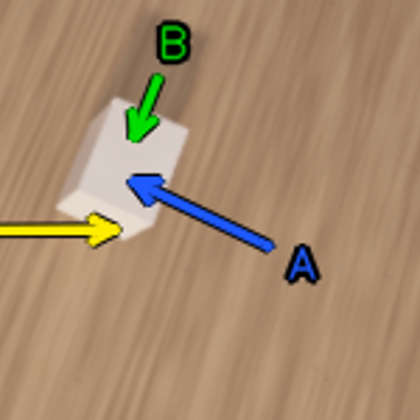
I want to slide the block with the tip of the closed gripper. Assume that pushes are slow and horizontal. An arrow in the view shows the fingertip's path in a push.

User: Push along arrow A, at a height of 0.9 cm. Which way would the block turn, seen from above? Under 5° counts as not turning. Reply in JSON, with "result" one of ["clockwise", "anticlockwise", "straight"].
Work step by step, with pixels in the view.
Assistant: The push goes from (269, 246) to (134, 181).
In the view, it goes mostly left.
The center of mass is at (119, 170). Projected to the push's height, it's at (115, 172).
The push's line passes through the center of mass.
Pushing left, through the center of mass, slides it with almost no turn.
Answer: {"result": "straight"}
